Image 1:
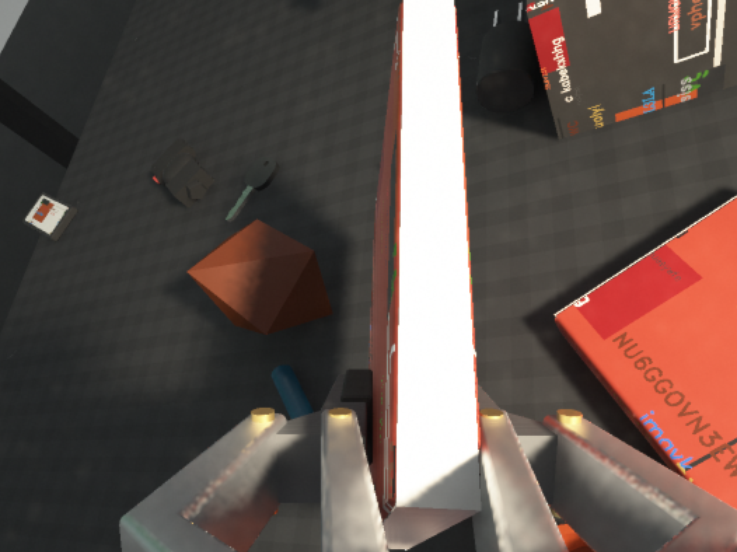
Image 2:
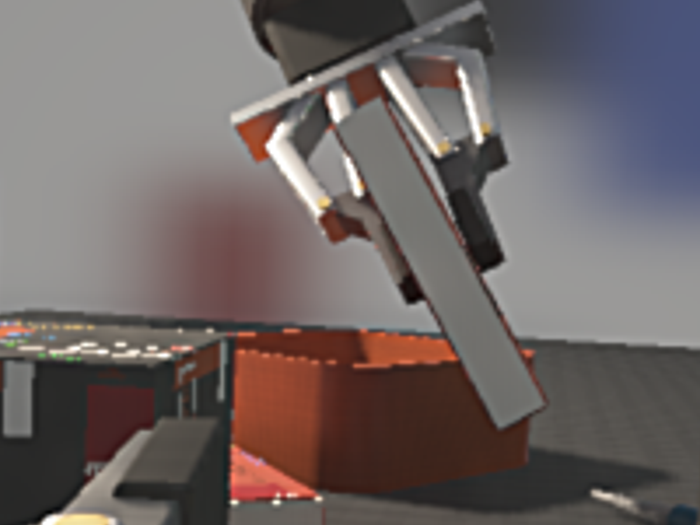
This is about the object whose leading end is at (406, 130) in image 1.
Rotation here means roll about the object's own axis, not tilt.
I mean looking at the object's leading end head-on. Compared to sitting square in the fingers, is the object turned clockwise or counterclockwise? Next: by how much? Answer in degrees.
Counterclockwise, 4°
